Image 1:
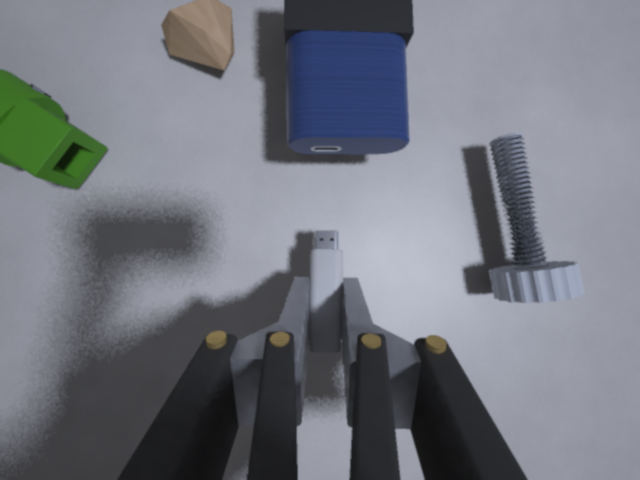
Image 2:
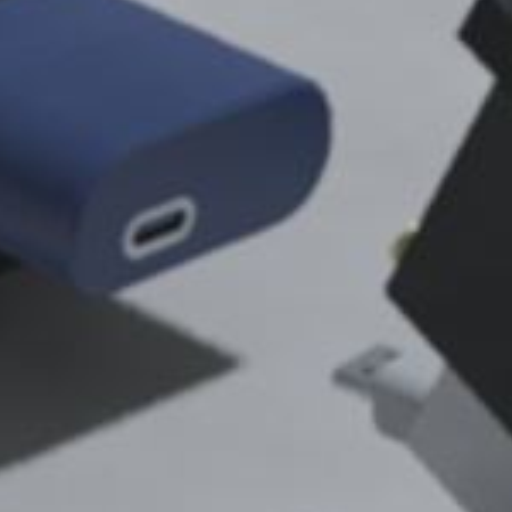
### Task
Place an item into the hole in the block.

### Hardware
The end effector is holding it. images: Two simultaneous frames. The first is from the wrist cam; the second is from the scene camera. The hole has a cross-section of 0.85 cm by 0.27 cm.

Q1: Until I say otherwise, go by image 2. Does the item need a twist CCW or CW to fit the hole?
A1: It needs a 7° twist CW.
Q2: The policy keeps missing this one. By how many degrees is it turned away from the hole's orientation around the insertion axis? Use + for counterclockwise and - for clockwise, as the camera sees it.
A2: 7°
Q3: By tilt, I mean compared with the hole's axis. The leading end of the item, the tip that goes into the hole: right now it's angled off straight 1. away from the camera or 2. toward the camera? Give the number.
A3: 1
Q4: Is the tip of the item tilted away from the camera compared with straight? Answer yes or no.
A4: yes
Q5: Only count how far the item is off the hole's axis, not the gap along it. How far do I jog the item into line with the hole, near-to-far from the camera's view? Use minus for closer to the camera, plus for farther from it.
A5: -3 mm
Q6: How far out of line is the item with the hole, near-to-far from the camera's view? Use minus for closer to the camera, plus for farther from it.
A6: +3 mm
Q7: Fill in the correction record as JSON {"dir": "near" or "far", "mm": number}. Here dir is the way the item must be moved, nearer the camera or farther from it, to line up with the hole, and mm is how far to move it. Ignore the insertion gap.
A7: {"dir": "near", "mm": 3}
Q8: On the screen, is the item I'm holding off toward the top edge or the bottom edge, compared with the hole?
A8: bottom
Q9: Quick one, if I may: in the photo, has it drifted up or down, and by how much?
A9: Down, 4 mm
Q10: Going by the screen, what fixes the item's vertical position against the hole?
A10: Bring it higher
